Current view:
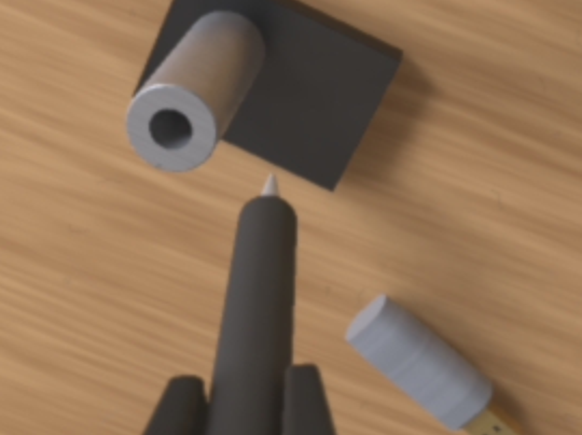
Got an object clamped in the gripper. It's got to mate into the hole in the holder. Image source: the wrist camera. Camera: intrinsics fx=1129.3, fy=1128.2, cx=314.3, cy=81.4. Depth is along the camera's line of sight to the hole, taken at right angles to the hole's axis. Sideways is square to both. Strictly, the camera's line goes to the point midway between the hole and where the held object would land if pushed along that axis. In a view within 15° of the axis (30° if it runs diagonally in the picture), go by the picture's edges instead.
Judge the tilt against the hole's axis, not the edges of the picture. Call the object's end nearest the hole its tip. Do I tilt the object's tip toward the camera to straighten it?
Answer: Yes.
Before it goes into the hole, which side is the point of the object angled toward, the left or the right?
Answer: It's angled toward the left.
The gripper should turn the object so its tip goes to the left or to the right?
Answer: So the tip goes to the right.
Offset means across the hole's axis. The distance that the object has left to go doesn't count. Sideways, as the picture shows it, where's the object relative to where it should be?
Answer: Too far right
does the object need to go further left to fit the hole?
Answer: yes
